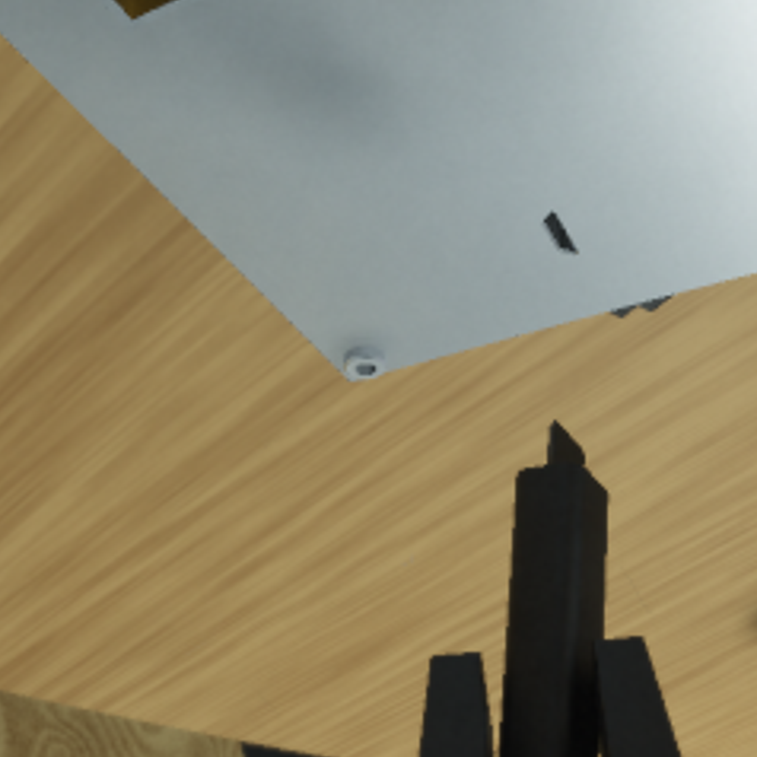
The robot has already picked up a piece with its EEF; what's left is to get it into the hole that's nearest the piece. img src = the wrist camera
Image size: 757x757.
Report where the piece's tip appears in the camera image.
x=565, y=436
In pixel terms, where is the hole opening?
x=558, y=235
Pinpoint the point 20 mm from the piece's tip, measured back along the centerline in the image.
x=557, y=599
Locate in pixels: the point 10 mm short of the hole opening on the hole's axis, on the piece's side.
x=566, y=298
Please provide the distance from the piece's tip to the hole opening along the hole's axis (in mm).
29.7
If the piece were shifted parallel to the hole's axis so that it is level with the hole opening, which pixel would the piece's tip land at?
x=543, y=235
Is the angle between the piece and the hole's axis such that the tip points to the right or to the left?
right
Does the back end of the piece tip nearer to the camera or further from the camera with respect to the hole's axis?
further
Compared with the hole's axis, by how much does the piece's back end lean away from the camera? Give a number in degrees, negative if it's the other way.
+2
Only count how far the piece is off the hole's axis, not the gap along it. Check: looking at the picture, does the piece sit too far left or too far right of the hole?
Too far left
